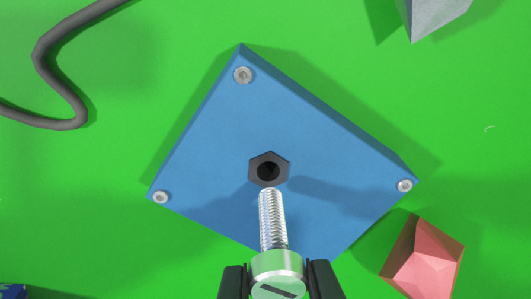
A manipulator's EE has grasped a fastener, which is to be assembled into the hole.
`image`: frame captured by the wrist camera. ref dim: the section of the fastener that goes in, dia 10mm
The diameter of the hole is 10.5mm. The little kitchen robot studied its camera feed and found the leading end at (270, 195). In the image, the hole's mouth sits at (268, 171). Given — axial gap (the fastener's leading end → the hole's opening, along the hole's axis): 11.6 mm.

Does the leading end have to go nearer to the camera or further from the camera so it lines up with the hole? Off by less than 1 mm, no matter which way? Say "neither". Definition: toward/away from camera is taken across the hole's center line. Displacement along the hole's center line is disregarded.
Nearer
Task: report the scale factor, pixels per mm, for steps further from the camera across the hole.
1.9
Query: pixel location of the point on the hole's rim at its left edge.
(256, 172)
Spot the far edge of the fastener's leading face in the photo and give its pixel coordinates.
(270, 203)
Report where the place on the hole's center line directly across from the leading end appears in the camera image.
(269, 186)
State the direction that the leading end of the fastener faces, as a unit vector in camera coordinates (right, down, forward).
[-0.05, -0.57, 0.82]
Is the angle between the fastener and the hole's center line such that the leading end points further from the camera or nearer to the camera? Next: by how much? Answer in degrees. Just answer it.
Nearer, 7°
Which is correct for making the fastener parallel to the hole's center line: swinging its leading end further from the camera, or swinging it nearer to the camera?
Further
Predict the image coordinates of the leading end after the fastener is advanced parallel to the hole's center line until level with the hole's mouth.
(268, 180)
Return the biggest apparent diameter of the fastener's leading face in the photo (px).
23 px
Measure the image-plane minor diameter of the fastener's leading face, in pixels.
17 px
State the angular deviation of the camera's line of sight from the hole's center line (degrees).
32°
